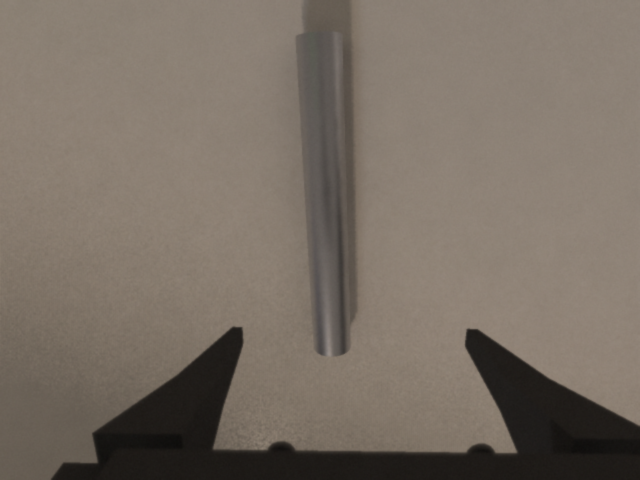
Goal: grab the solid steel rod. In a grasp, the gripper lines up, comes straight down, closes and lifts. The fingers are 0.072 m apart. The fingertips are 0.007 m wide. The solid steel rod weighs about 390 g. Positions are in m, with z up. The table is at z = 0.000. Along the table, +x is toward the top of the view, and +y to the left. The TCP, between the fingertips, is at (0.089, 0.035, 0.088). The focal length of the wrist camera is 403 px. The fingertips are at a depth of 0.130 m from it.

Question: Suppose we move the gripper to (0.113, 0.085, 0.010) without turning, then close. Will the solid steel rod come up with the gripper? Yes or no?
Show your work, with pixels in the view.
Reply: Open fingertips: (170, 208) and (316, 209)
Their height above the table: 0.010 m
Way in: a finger hits the solid steel rod at (320, 208).
Answer: No

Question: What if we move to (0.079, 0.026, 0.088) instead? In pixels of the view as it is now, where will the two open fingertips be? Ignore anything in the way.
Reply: (271, 361) and (489, 363)

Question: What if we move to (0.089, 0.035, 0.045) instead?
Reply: (262, 282) and (431, 283)

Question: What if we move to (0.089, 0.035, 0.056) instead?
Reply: (258, 293) and (439, 295)

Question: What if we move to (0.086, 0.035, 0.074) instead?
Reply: (250, 320) and (452, 322)

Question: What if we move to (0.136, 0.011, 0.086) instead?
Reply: (317, 189) and (563, 190)

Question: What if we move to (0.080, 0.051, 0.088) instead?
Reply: (197, 358) and (414, 360)

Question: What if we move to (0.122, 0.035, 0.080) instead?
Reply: (241, 228) and (468, 229)
